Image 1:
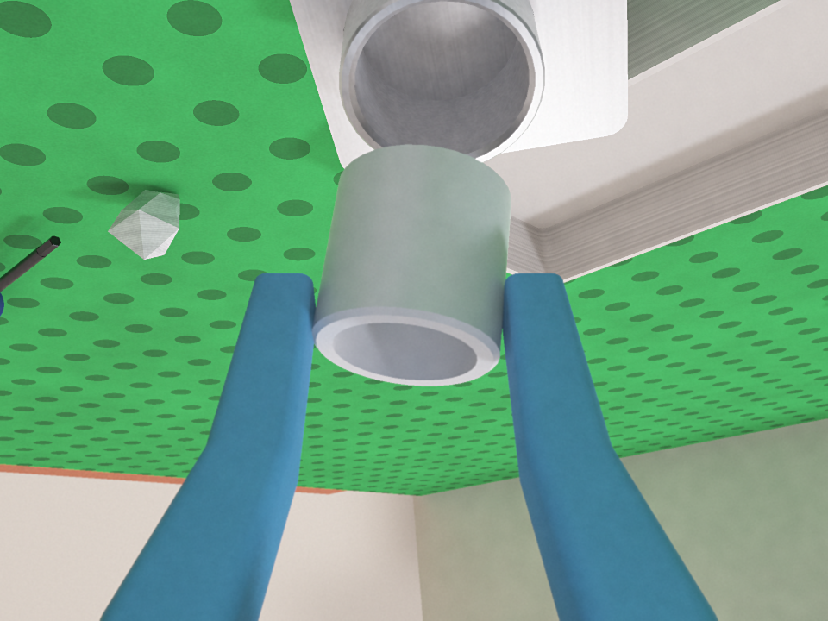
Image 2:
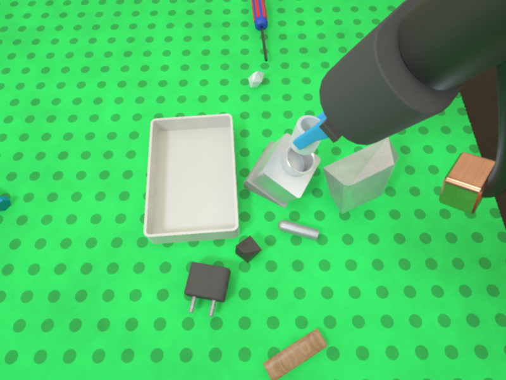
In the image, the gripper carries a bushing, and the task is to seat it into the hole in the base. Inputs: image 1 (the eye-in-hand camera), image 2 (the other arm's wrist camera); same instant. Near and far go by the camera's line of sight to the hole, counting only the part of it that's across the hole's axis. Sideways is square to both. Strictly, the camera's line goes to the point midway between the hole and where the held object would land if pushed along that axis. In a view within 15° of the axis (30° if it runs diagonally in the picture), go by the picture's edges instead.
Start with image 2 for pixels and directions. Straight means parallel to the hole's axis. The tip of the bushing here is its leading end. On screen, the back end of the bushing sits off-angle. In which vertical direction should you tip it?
Down
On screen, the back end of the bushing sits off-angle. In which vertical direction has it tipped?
Up
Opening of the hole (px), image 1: (441,88)
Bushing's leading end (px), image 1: (424,197)
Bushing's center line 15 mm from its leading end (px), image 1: (413,285)
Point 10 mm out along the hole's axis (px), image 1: (443,124)
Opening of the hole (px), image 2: (301,157)
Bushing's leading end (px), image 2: (302,143)
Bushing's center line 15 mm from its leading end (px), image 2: (307,133)
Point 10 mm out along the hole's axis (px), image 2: (306,154)
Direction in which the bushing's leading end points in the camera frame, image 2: [-0.18, 0.50, 0.84]
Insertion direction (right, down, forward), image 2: [-0.35, 0.21, 0.91]
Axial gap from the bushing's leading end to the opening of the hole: 14.3 mm
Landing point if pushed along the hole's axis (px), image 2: (295,148)
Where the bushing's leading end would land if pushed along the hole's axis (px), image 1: (423,143)
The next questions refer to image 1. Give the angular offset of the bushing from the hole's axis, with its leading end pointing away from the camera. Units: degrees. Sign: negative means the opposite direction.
-19
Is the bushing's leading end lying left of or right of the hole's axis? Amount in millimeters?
3.3 mm left
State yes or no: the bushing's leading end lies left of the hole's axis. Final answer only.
Yes
